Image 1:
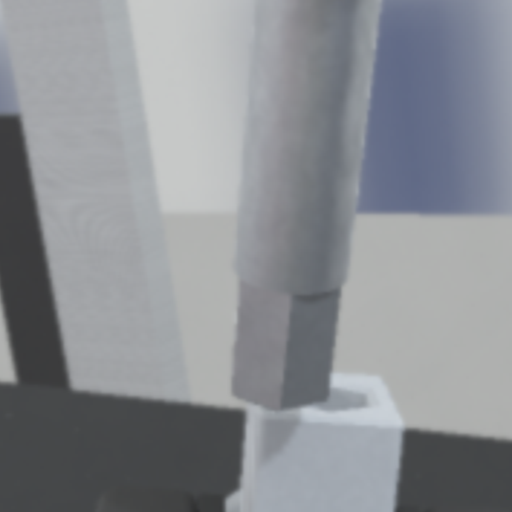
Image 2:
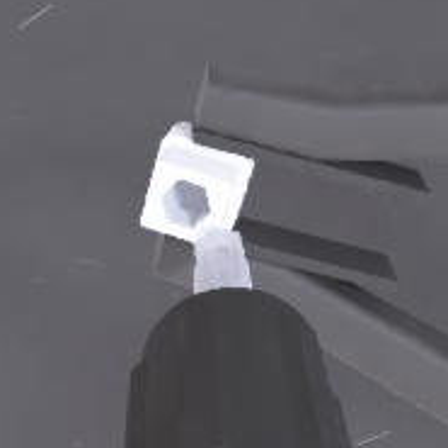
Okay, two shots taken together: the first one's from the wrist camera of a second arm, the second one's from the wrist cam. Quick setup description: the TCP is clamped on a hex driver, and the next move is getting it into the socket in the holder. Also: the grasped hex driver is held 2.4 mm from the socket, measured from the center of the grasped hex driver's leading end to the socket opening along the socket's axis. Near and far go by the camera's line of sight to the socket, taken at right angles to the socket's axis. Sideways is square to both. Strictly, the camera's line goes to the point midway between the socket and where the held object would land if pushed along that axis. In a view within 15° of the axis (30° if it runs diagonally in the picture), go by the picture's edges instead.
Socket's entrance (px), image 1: (324, 393)
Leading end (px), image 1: (278, 390)
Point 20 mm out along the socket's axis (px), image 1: (347, 151)
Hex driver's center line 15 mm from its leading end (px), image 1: (296, 207)
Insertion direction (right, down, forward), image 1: [-0.06, 0.96, 0.28]
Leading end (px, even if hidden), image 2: (219, 248)
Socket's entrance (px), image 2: (185, 205)
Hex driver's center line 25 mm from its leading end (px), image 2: (225, 311)
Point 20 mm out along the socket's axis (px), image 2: (163, 242)
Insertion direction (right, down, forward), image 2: [0.19, -0.38, 0.90]
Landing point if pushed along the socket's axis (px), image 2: (221, 244)
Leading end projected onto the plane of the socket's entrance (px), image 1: (276, 419)
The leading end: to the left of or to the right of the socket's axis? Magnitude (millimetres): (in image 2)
8 mm right
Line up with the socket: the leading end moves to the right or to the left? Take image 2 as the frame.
Left
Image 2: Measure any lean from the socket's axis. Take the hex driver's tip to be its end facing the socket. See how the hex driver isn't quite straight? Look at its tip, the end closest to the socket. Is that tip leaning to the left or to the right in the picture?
Left
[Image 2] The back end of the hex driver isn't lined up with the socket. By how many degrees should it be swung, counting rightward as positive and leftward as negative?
-10°
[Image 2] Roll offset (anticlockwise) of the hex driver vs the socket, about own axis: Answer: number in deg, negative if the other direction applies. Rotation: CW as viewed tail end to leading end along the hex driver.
-2
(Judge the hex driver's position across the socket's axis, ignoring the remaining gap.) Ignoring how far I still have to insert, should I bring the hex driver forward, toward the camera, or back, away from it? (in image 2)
I should bring it forward.
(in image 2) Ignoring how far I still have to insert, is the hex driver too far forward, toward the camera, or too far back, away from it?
It's too far back.
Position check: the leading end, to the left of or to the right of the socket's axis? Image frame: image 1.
Left
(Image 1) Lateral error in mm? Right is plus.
-4 mm
